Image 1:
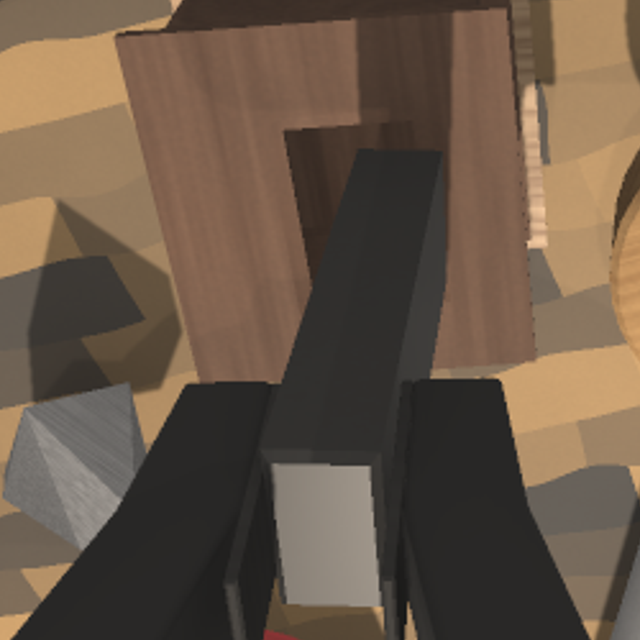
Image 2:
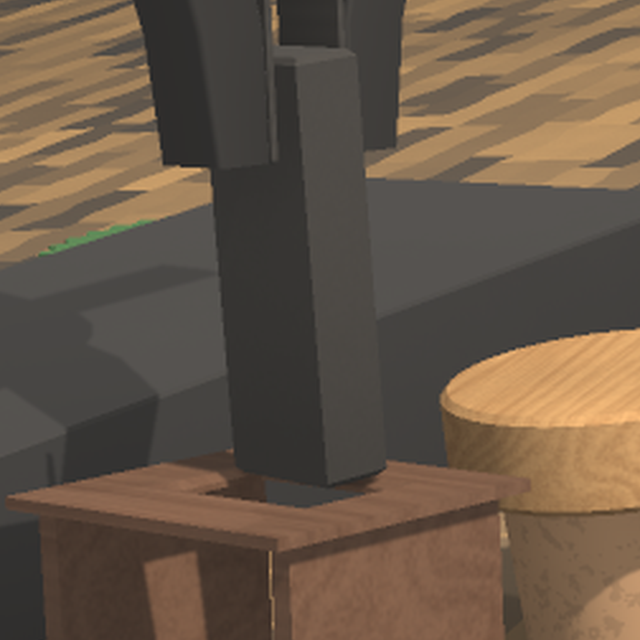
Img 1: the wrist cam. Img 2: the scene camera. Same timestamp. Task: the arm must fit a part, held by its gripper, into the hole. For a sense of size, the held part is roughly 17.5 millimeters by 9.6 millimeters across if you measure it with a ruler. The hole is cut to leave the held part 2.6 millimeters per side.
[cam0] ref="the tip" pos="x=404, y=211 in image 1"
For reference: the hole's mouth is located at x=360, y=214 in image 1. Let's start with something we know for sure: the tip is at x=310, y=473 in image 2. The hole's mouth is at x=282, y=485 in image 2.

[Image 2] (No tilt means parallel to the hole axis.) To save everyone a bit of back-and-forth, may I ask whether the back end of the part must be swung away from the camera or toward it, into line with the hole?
Away
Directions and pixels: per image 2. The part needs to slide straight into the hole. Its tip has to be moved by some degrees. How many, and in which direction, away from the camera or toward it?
3 degrees, toward the camera.
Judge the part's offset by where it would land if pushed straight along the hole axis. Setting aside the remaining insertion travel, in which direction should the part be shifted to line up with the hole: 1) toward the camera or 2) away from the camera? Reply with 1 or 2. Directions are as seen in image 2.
1
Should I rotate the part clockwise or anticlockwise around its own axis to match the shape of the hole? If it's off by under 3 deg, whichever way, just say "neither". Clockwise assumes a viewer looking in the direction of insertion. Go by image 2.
anticlockwise
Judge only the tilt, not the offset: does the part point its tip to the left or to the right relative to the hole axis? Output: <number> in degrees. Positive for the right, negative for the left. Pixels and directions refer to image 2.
2
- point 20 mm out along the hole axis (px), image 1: x=342, y=310
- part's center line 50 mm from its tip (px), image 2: x=278, y=66
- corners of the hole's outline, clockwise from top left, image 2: x=173, y=485, x=260, y=467, x=391, y=484, x=304, y=504
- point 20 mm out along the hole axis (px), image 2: x=274, y=322
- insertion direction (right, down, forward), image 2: [0.05, 0.98, 0.20]
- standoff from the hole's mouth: 1 mm
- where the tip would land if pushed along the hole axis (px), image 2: x=311, y=478
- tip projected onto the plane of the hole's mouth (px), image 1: x=404, y=209
